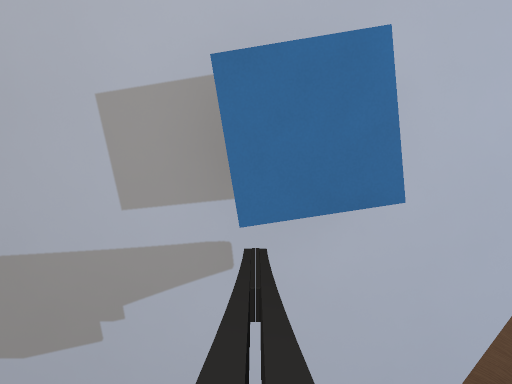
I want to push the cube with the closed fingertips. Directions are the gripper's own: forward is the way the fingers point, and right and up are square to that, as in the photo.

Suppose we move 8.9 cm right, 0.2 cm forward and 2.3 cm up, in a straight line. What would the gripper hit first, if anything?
Nothing
